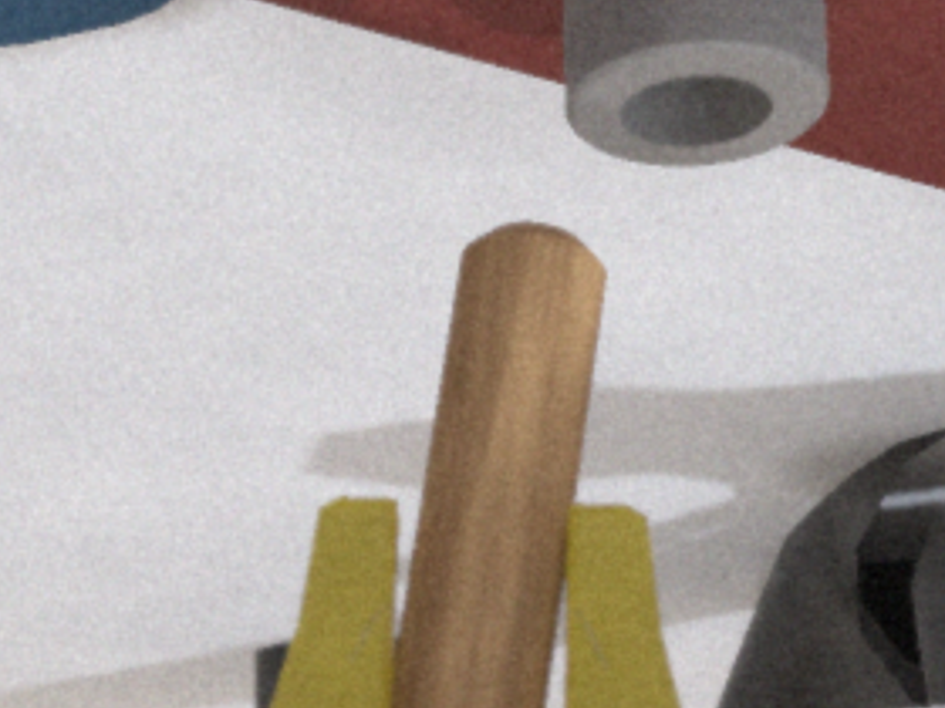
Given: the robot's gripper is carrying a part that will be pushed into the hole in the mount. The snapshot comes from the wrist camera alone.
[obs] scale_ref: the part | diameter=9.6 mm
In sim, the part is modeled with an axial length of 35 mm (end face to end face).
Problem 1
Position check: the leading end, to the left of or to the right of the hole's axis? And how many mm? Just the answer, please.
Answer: left, 11 mm
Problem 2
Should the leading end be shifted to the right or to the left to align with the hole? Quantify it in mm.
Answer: right, 11 mm
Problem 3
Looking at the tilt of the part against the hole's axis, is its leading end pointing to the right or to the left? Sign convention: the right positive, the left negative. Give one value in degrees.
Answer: +9
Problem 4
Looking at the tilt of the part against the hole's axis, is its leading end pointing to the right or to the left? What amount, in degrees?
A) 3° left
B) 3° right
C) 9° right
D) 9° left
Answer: C
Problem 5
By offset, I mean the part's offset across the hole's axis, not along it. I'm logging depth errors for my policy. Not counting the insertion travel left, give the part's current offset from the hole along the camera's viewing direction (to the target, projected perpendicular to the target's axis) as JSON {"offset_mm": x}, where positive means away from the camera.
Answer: {"offset_mm": -3}
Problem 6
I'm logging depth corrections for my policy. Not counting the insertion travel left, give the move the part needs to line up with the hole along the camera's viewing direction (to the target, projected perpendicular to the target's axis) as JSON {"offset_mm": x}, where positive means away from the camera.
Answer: {"offset_mm": 3}
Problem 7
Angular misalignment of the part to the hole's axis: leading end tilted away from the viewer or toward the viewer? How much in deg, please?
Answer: away, 5°
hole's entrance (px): (695, 112)
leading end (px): (537, 244)
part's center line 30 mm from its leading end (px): (469, 691)
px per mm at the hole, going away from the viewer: 6.9
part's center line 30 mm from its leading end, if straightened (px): (544, 702)
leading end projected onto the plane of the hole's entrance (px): (534, 102)
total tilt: 10°
